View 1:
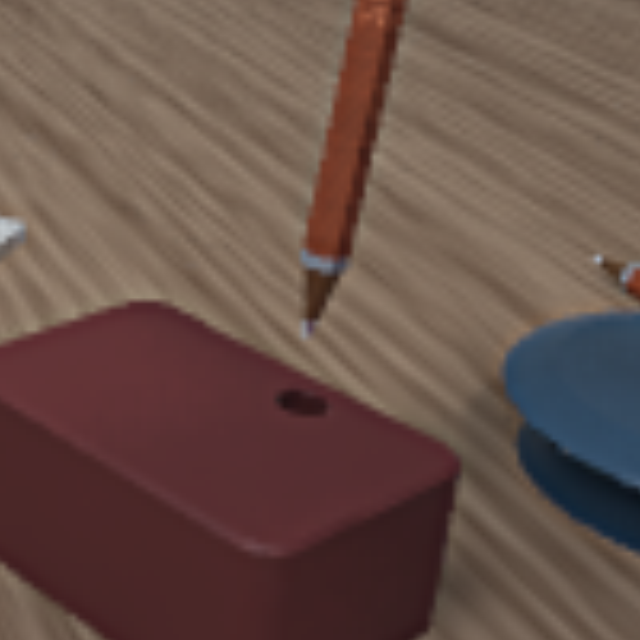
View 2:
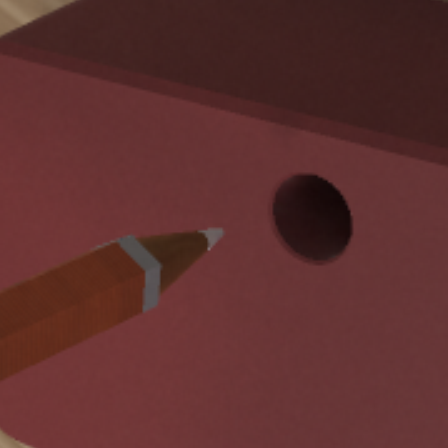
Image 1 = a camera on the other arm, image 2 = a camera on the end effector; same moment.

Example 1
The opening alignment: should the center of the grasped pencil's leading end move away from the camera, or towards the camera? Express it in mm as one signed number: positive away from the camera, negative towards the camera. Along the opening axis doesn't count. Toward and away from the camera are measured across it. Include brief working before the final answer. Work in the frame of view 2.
View 2: leading end at [220, 232], opening at [309, 218]
View 1: leading end at [307, 337], opening at [302, 401]
Let g be the gap along the axis, d the offset away from view 2's camera, and s the offset downward in view 2
s ≈ -3.3 mm
In view 2 it looks 7.5 mm out along the axis: 0.66 g + 0.75 d + 0.01 s = 7.5
In view 1 it looks 11.0 mm out along the axis: 0.89 g - 0.03 d - 0.46 s = 11.0
Solving: g = 10.7 mm, d = 0.6 mm
=> -0.6

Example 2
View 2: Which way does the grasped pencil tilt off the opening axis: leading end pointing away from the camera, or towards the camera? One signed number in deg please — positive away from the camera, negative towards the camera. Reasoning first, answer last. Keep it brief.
If it were straight, the grasped pencil would be seen about 44° from end-on
It's seen about 40° from end-on
Its rear end leans 44 - 40 = 4° towards the camera, so its leading end points away from the camera
=> 4

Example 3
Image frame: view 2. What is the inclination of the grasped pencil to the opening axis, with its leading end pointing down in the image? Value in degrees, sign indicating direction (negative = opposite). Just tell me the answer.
4
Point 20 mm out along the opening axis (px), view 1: [318, 297]
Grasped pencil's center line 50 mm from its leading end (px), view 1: [368, 57]
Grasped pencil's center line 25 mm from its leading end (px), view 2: [48, 312]
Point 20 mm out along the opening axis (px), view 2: [179, 296]
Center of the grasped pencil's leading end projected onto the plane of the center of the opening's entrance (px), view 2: [288, 192]
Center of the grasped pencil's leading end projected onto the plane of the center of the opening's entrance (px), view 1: [299, 392]
